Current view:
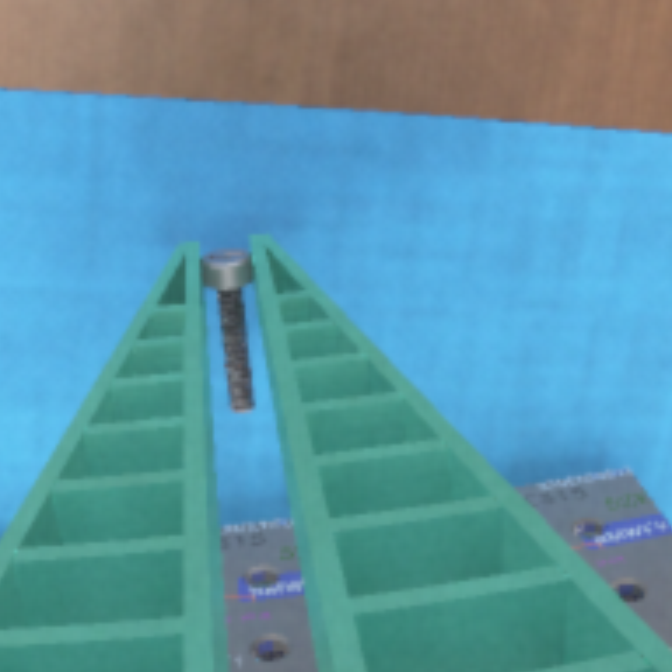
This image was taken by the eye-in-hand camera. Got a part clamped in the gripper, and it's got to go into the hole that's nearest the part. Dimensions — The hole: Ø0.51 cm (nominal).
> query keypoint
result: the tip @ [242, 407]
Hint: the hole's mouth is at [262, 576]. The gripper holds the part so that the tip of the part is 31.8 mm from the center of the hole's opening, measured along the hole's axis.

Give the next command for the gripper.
It's lined up and straight, so guide it straight in.
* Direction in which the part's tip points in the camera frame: [0.09, 0.96, 0.26]
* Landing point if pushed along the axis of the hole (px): [262, 575]
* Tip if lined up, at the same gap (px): [242, 408]
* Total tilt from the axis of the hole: 0°
